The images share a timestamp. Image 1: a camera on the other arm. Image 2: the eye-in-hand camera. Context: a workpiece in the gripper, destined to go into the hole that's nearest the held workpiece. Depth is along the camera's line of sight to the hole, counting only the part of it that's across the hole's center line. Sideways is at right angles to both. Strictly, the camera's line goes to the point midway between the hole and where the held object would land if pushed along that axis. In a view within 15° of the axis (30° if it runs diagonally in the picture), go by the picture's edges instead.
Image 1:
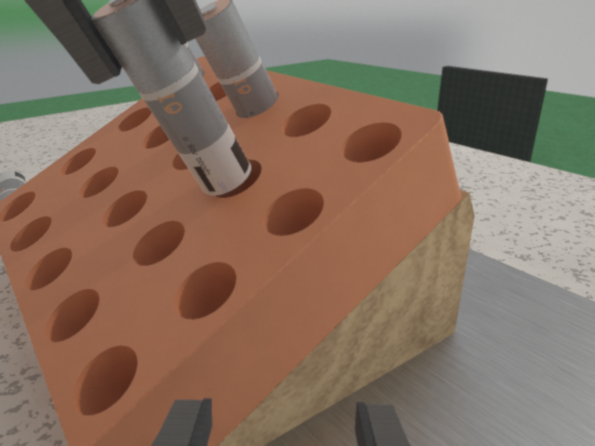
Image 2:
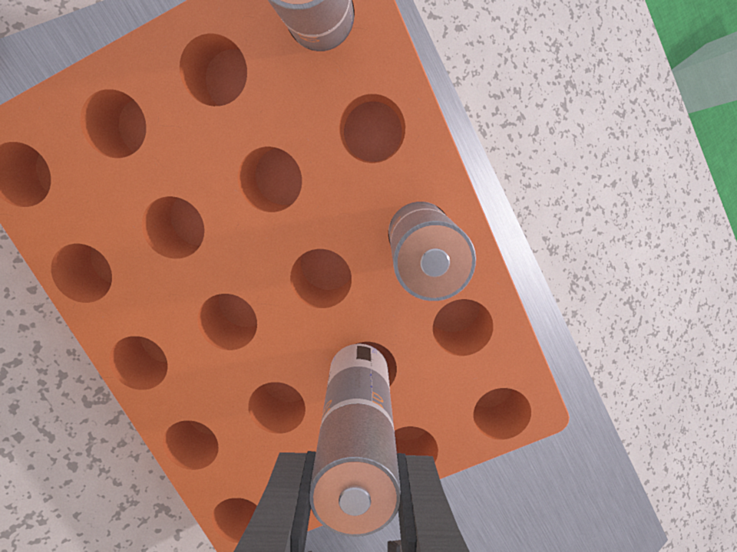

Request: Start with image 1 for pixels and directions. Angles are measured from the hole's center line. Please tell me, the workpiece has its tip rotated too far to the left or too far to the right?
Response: Too far to the left.
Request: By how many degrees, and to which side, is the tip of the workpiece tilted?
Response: 2° to the left
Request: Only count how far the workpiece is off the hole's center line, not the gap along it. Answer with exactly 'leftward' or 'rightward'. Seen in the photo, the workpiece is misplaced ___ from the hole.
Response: leftward
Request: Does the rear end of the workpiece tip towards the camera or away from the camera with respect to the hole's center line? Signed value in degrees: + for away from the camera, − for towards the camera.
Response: 1
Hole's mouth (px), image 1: (236, 178)
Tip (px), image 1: (226, 177)
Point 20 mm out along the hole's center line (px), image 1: (211, 137)
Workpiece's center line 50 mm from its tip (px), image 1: (157, 61)
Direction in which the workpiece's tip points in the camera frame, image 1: [0.36, 0.70, 0.62]
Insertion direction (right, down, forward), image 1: [0.38, 0.67, 0.63]
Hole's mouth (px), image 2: (367, 369)
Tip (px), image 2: (358, 370)
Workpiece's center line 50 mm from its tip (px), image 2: (356, 448)
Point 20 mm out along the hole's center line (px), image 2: (366, 395)
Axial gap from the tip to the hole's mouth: 2 mm
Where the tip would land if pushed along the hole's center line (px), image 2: (359, 368)
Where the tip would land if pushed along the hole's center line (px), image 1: (229, 181)
